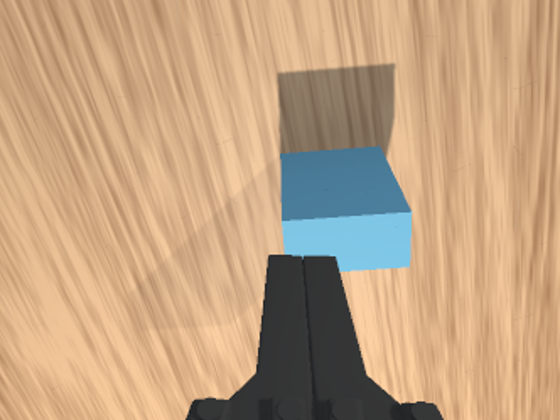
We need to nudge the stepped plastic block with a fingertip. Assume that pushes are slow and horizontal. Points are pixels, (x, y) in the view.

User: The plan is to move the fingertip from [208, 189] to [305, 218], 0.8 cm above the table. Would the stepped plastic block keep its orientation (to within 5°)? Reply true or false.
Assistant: false
